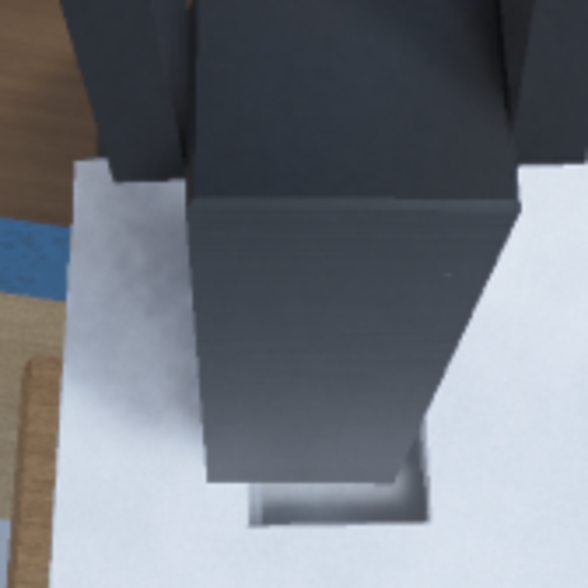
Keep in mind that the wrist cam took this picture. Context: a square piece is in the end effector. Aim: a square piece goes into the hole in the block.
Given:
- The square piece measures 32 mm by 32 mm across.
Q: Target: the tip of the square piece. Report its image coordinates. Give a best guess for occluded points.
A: (298, 395)
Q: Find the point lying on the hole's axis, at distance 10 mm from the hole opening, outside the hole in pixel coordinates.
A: (331, 420)
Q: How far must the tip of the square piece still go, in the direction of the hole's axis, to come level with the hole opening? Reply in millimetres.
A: 20 mm
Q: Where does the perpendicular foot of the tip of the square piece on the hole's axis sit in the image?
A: (328, 403)
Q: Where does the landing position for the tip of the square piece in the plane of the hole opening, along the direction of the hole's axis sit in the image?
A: (307, 428)
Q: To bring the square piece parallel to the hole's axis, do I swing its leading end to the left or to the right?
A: right
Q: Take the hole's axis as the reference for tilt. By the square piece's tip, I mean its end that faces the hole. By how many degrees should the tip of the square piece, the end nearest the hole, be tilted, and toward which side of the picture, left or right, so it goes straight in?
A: 7° to the right
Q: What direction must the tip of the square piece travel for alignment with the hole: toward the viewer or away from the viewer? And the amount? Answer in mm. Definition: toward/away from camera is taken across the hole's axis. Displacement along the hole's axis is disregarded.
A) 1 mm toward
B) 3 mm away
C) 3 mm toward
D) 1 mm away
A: C
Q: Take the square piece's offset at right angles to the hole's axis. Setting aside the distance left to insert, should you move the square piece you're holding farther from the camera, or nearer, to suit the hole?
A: Nearer
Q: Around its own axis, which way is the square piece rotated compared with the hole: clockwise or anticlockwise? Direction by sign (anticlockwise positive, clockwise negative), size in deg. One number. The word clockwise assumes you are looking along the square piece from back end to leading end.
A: 0
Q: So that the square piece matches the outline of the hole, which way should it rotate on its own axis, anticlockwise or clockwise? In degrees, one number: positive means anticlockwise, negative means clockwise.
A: 0
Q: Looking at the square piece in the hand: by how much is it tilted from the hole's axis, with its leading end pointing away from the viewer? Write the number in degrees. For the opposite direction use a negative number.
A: 2
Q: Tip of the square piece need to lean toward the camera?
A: Yes
